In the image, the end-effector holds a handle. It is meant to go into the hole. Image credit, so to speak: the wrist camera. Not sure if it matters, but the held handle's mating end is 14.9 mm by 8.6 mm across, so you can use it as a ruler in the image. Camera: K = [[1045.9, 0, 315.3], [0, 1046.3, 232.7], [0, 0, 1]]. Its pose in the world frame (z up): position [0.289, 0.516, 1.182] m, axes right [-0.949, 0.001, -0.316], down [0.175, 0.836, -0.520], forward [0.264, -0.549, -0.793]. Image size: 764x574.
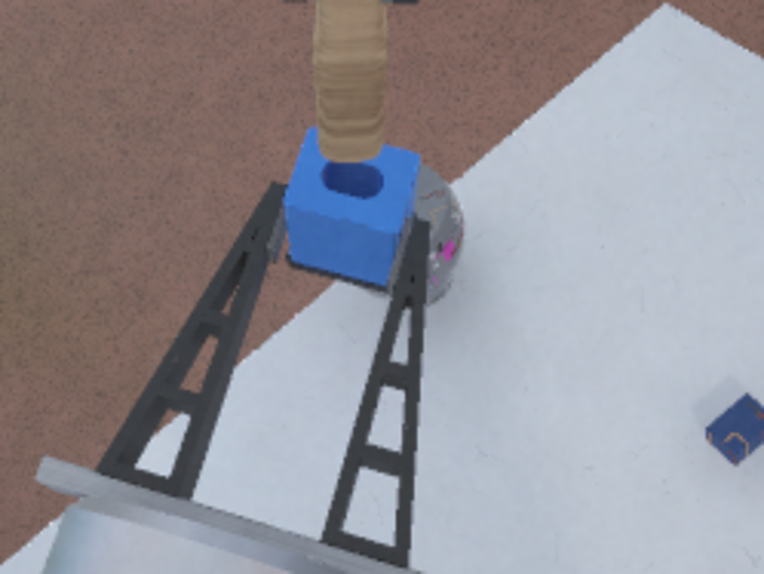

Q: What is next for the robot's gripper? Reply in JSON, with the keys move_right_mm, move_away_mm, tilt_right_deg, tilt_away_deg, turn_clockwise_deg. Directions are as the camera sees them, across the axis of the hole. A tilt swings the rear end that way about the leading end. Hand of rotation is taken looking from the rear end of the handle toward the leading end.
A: {"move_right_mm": 0.4, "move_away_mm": 1.7, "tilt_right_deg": 0, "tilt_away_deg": 0, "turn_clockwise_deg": 19}

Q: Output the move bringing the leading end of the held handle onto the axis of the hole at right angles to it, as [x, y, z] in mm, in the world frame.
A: [-0.5, -1.7, 0.1]

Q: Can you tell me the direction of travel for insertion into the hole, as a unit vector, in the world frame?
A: [0.28, -0.16, -0.95]

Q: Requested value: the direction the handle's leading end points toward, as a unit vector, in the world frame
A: [0.28, -0.16, -0.95]
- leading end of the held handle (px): (350, 152)
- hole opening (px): (352, 178)
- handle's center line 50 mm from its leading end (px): (350, 26)
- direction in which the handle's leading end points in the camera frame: [0.03, 0.41, 0.91]
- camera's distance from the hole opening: 26.0 cm
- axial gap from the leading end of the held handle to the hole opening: 16.4 mm
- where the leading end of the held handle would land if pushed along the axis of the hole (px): (350, 184)
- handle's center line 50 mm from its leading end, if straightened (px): (350, 26)
